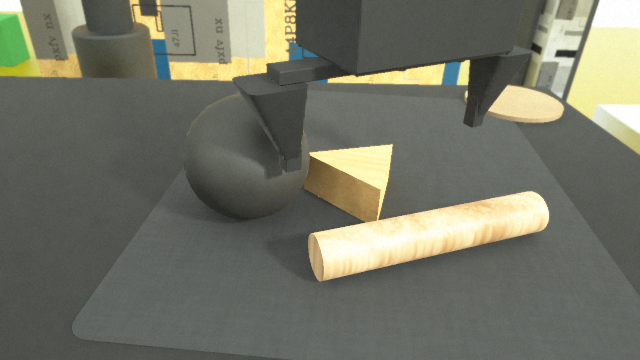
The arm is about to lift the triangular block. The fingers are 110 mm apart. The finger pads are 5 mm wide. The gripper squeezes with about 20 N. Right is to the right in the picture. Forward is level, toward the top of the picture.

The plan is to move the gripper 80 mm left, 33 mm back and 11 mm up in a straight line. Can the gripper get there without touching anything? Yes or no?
Yes
